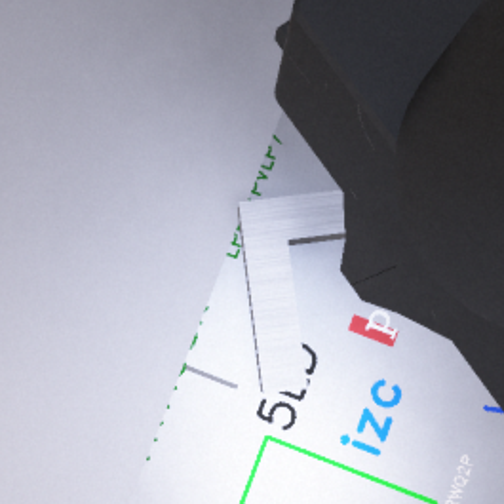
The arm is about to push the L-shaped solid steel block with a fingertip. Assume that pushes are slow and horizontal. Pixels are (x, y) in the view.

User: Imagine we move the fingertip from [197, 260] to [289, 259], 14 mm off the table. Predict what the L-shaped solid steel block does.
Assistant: It slides along with almost no turn.
